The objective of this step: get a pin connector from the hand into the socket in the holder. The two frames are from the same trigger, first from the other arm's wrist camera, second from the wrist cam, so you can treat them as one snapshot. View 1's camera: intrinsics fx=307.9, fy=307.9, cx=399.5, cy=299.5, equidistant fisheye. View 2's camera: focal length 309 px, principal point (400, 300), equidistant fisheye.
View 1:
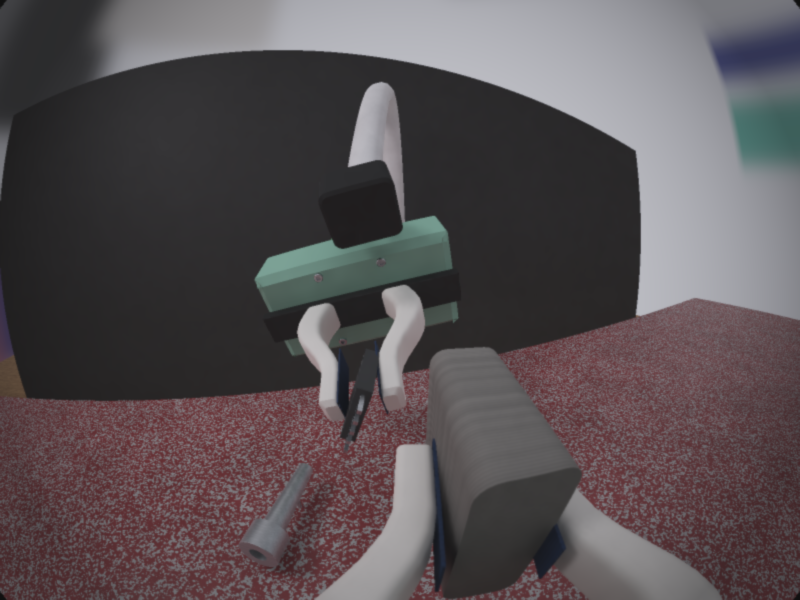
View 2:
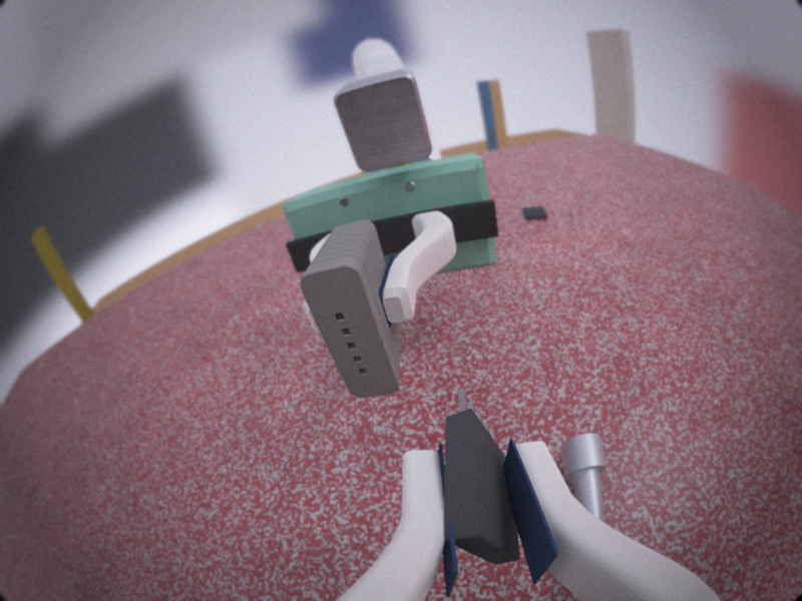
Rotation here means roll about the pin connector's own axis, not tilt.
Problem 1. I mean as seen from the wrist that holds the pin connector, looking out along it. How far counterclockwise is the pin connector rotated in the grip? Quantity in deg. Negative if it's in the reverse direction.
31.0
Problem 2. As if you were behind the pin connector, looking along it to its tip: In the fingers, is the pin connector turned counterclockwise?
yes
